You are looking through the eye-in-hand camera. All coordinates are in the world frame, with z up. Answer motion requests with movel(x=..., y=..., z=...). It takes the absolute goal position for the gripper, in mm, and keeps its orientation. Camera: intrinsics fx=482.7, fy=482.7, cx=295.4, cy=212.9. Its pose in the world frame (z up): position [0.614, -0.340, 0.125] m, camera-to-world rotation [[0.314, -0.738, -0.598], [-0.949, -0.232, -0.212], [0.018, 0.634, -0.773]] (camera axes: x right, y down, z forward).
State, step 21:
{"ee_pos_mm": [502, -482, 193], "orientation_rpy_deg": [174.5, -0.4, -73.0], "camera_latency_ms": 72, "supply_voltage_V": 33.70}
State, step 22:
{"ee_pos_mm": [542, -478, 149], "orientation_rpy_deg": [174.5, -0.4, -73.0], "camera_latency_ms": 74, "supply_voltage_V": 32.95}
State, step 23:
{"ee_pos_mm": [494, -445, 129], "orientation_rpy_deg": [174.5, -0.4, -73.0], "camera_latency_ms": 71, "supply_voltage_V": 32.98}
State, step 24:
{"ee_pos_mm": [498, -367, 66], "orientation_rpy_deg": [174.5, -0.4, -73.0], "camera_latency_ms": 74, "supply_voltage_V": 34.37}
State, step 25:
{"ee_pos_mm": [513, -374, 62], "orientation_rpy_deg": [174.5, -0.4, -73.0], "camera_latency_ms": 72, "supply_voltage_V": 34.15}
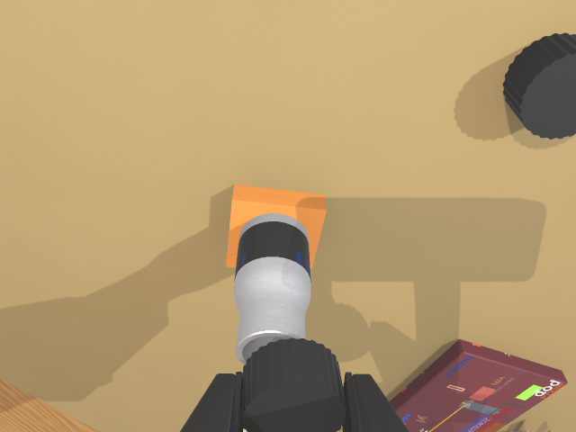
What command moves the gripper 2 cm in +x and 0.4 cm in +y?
movel(x=533, y=-370, z=62)
